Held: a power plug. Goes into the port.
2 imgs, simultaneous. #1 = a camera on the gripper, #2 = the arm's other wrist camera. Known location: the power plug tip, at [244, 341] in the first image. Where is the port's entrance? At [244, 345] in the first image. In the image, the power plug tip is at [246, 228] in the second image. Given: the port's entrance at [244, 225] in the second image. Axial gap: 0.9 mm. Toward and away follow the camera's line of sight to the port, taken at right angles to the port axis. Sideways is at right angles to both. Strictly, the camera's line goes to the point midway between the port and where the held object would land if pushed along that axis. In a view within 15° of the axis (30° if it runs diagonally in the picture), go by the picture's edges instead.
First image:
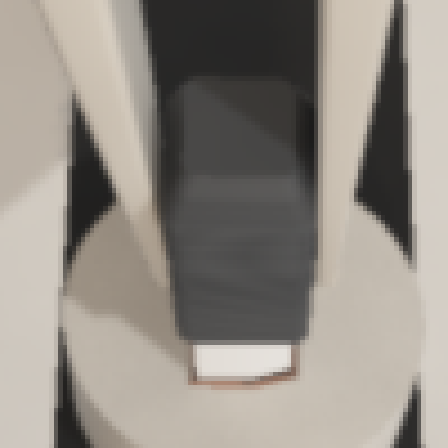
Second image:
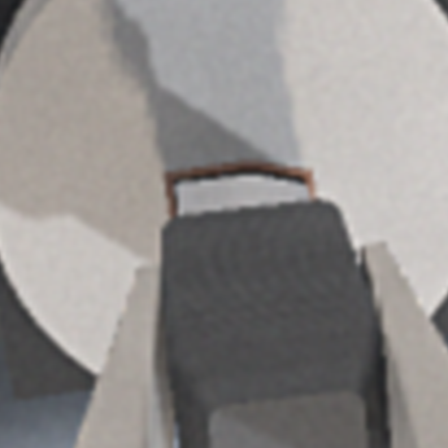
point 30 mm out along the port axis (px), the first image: [255, 216]
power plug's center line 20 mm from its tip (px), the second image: [261, 308]
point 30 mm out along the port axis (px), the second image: [285, 329]
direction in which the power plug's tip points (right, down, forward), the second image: [-0.09, -0.47, 0.88]
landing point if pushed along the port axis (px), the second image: [245, 225]
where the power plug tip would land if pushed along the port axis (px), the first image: [244, 345]
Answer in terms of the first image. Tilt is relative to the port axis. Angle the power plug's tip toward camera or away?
toward
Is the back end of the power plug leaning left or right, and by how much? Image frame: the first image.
Left, 3°
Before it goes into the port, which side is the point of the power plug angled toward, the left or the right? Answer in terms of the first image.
It's angled toward the right.
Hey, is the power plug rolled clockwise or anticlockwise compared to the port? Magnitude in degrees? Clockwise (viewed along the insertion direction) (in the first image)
0 degrees
